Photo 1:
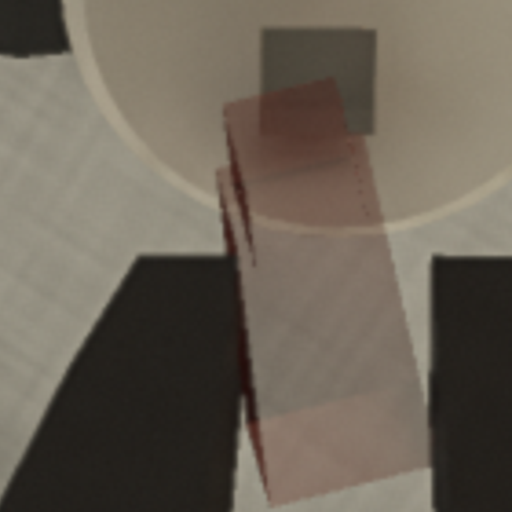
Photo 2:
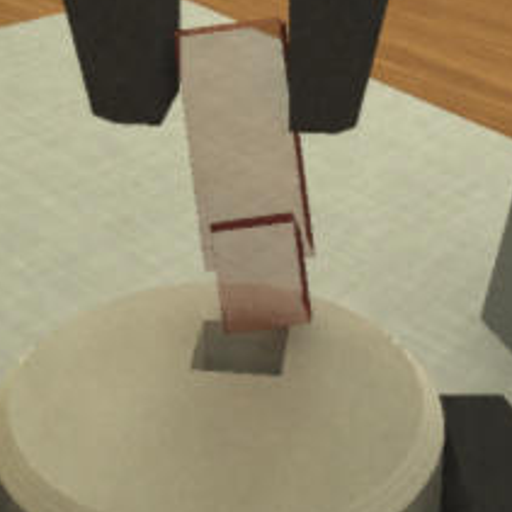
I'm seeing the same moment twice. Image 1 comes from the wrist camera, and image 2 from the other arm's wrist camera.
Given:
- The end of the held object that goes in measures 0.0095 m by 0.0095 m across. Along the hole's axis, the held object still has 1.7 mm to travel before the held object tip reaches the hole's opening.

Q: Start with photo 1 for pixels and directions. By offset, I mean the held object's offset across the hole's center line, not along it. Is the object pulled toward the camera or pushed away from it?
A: pushed
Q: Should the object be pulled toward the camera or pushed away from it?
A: pulled
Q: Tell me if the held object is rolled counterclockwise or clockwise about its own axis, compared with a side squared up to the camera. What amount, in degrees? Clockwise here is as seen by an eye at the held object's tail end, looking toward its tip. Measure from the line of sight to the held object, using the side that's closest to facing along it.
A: counterclockwise, 3°
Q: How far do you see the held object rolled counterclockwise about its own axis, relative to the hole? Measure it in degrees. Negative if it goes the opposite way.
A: 12
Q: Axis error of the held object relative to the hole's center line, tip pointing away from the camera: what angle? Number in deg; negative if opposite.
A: -11
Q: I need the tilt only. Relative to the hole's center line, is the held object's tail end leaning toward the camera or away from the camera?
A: away
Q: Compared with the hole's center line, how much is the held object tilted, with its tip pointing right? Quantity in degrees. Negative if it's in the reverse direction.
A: -10
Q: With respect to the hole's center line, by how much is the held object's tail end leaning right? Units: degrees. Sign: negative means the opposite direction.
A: 10
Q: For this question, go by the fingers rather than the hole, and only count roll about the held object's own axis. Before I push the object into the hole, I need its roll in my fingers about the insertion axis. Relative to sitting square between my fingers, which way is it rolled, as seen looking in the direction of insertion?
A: Counterclockwise
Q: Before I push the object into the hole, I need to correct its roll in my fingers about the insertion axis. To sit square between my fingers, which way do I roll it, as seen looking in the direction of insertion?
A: Clockwise
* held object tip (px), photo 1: (289, 132)
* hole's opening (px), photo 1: (317, 82)
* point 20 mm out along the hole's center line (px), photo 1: (310, 205)
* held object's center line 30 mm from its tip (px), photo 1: (339, 417)
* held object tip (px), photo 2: (265, 316)
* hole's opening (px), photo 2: (240, 347)
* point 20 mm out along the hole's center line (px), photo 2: (240, 177)
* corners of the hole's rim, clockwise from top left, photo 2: (203, 319), (289, 325), (281, 376), (189, 369)
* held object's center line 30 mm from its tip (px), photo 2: (230, 47)
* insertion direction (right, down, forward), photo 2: [0.00, 0.96, 0.27]
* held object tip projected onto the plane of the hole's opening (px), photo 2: (265, 329)
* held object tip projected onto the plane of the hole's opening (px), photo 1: (290, 123)
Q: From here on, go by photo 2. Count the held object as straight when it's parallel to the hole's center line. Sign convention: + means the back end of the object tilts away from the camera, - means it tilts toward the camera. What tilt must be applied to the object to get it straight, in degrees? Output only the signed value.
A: -13
